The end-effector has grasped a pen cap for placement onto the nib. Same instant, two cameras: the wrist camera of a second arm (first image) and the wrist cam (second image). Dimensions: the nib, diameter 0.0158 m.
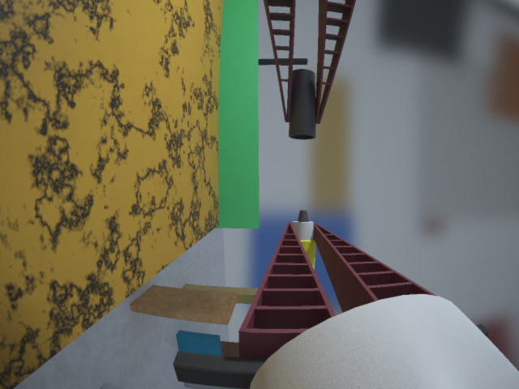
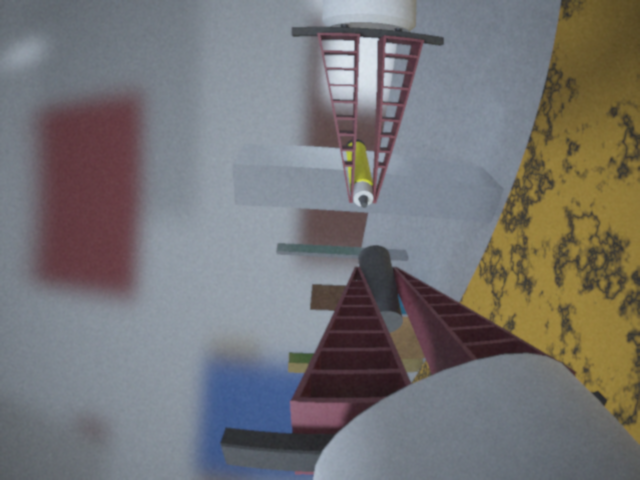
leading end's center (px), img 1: [302, 137]
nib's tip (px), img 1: [303, 210]
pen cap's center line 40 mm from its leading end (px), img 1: [302, 84]
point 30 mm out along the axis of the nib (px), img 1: [304, 166]
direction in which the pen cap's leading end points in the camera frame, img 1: [-0.03, 1.00, 0.05]
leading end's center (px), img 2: [374, 256]
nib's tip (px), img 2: [364, 205]
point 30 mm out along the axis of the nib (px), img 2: [368, 233]
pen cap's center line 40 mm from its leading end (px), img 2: [381, 309]
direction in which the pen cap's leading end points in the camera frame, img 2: [0.02, -0.64, 0.77]
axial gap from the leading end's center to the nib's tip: 51 mm
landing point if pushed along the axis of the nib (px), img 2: [366, 204]
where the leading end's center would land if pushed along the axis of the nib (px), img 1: [301, 210]
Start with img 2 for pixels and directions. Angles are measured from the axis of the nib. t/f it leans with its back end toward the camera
true
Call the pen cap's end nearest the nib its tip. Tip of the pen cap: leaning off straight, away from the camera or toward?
Away
